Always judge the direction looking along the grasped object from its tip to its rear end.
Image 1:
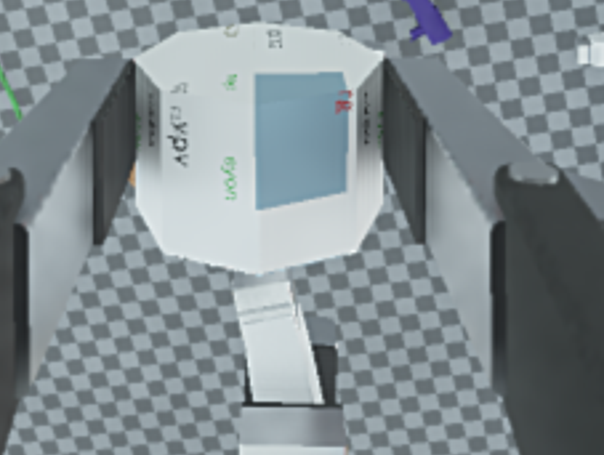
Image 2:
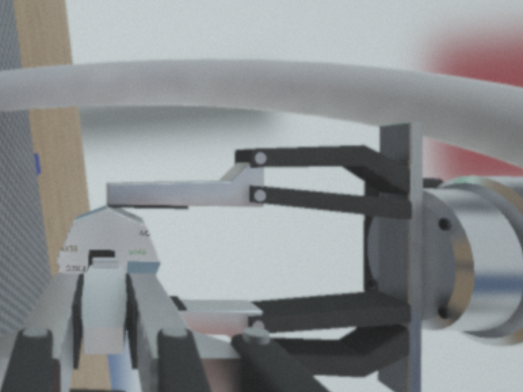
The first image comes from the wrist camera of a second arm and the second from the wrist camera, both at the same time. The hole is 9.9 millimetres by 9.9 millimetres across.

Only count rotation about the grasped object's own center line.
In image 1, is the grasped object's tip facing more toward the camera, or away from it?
Toward
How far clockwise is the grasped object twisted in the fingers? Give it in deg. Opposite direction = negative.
+0.1
